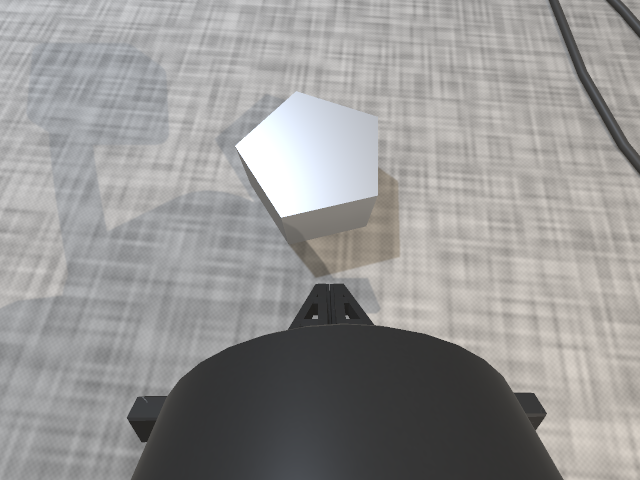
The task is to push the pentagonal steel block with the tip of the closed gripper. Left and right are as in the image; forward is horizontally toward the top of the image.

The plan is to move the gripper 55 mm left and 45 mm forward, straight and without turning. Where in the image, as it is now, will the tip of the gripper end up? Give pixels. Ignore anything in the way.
[202, 185]

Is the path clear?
Yes

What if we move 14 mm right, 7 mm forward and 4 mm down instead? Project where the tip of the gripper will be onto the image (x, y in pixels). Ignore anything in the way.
[362, 273]

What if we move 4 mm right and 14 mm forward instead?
[339, 253]
